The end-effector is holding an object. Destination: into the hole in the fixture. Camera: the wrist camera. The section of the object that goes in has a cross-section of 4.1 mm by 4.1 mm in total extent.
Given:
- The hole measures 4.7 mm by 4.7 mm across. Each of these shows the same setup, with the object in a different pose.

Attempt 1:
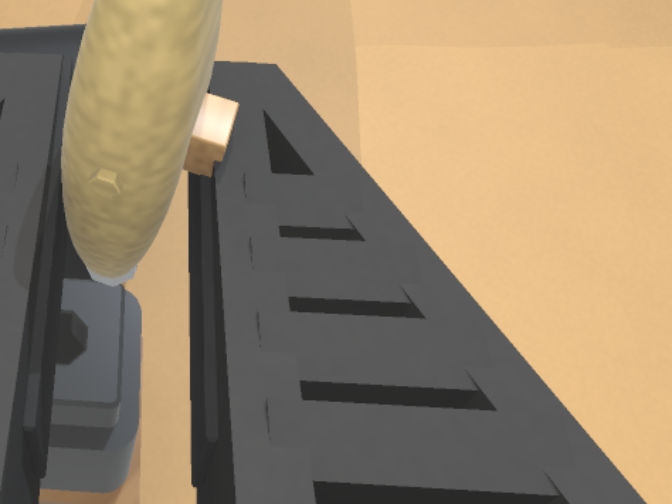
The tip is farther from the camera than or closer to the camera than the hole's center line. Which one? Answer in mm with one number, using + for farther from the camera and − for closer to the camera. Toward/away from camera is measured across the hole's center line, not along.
-0.3

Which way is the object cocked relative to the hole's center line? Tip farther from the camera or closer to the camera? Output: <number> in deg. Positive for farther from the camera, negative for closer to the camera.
-1
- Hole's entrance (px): (59, 336)

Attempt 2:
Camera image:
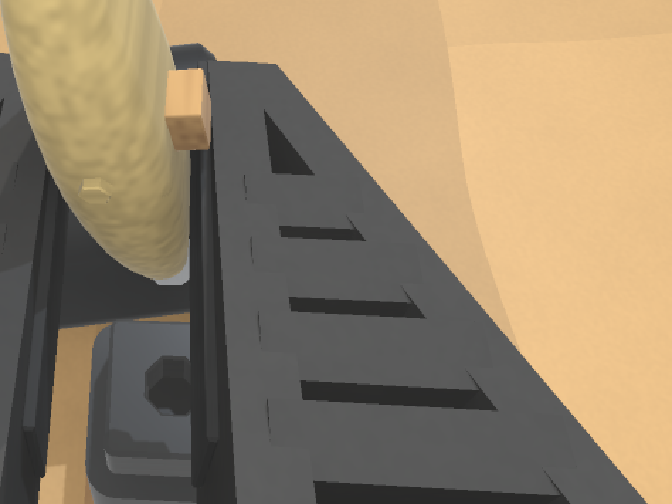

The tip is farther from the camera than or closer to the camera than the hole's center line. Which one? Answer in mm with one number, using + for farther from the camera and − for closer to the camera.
4.0

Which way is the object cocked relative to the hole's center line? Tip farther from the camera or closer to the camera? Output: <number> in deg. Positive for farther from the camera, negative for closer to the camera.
-1
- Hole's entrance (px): (173, 385)

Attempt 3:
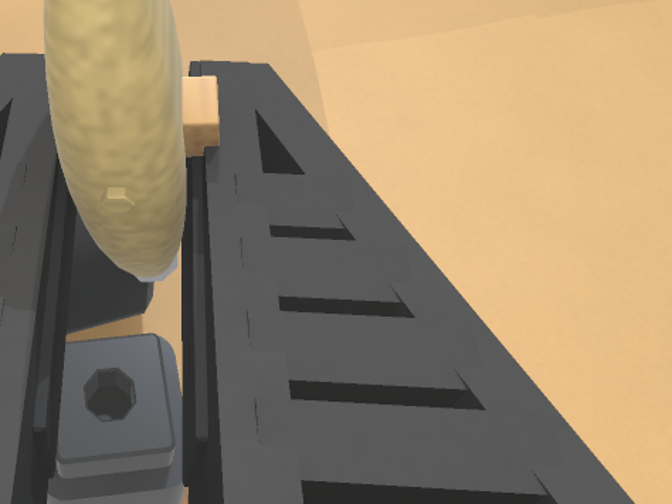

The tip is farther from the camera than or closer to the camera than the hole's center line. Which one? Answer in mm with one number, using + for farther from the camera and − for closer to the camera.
2.0

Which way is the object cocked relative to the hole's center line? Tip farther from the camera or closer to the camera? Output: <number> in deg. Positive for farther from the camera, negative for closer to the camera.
1
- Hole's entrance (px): (109, 394)

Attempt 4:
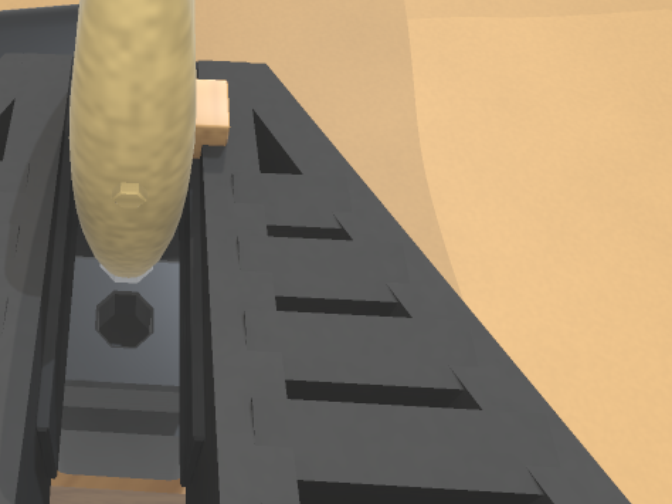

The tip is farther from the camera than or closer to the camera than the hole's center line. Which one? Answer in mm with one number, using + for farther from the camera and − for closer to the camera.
0.0

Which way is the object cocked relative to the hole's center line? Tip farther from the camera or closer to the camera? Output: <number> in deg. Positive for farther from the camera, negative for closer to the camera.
0
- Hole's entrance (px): (124, 319)

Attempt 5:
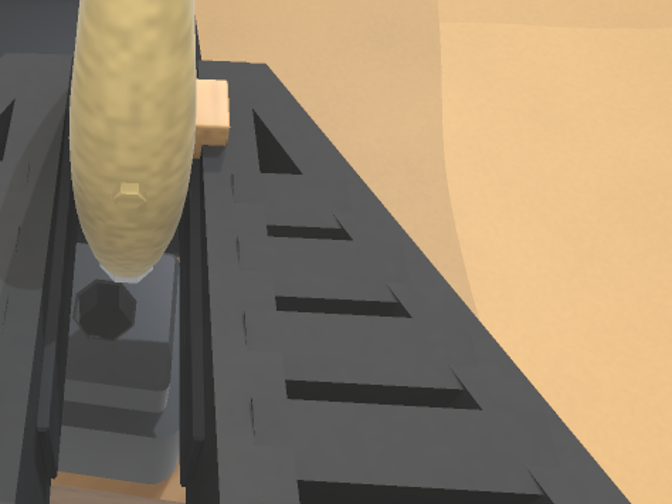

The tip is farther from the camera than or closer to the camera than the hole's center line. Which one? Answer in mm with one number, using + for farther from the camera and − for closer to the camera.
1.1

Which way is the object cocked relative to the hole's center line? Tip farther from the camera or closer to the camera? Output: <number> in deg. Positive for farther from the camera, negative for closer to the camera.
0
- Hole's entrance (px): (104, 309)

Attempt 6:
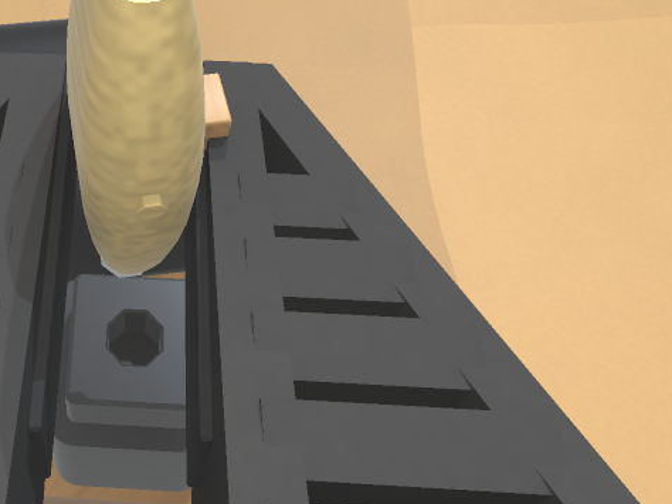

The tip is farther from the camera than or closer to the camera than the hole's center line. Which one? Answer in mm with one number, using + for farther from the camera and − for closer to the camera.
1.6

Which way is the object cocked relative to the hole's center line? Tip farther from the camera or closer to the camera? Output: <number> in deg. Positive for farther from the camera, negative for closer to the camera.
2
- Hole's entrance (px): (135, 337)

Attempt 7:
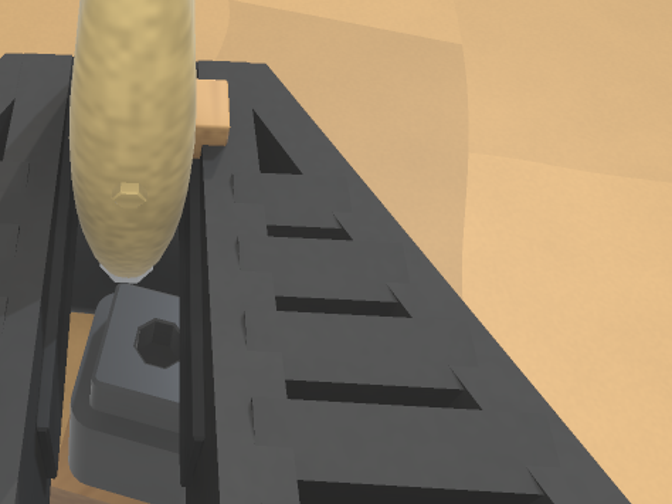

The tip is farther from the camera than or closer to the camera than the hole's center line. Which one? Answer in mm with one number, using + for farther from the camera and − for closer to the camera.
-6.3

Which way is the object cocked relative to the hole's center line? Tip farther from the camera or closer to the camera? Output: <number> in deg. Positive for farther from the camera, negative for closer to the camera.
7
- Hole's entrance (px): (160, 343)

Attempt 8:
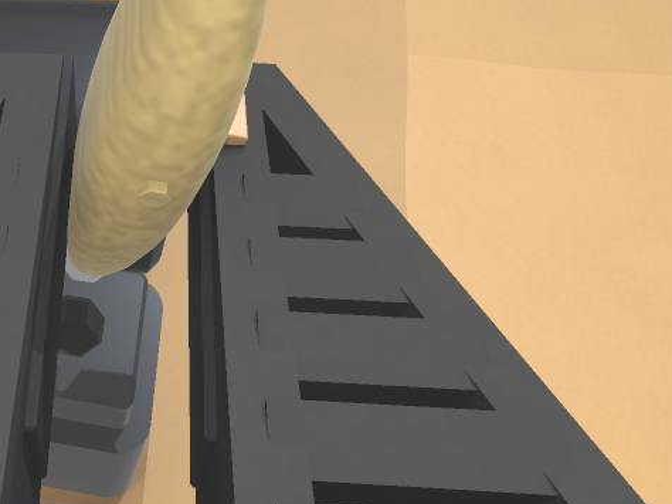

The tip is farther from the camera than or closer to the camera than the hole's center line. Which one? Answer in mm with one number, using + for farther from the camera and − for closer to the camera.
1.4

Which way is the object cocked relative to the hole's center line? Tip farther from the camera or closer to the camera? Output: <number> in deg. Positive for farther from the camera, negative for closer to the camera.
-1
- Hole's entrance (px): (73, 325)
